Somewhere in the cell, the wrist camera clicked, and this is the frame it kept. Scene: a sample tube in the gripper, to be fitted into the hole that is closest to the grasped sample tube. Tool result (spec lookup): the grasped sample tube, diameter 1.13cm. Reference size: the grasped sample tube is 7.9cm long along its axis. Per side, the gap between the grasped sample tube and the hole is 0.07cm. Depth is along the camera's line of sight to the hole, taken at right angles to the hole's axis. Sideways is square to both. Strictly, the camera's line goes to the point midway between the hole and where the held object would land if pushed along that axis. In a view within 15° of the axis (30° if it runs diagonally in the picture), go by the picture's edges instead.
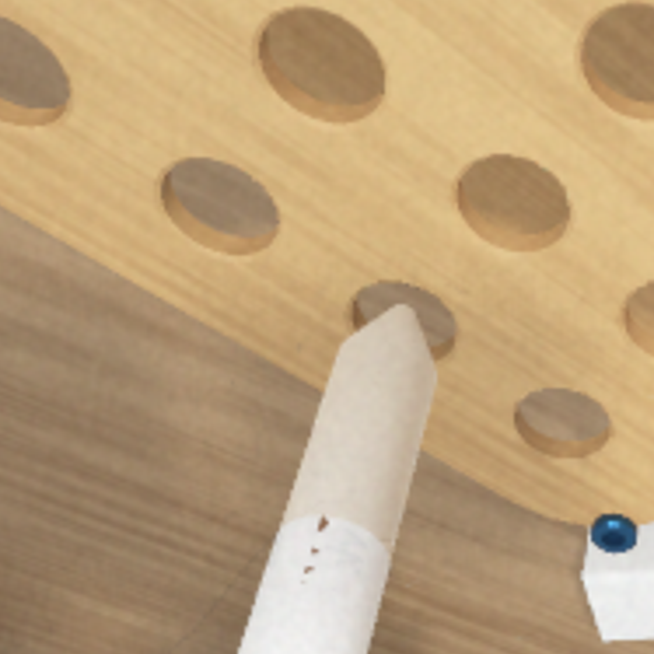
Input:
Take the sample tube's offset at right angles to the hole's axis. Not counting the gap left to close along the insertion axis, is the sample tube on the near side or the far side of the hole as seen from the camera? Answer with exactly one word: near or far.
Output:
near
